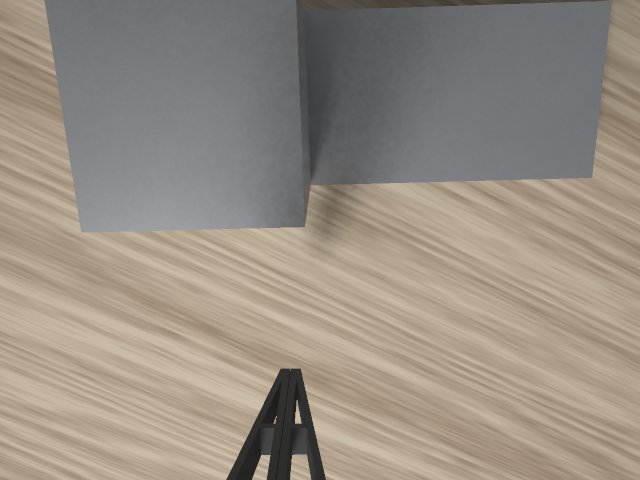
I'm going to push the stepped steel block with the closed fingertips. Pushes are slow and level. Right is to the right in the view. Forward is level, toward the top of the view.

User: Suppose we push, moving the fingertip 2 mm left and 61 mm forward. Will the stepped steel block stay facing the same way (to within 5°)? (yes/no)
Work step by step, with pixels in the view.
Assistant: The push goes from (290, 377) to (277, 136).
In the view, it goes mostly up.
The center of mass is at (279, 104).
The push's line passes through the center of mass.
Pushing up, through the center of mass, slides it with almost no turn.
Answer: yes

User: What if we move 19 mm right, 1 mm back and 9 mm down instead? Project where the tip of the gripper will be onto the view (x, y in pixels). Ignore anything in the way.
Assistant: (361, 363)

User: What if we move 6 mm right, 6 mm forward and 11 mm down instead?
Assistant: (314, 335)

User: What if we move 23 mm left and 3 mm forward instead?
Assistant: (198, 366)

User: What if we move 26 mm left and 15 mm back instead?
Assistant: (192, 426)

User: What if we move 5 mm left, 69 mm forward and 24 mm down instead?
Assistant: (271, 94)

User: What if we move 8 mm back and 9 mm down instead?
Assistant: (293, 385)
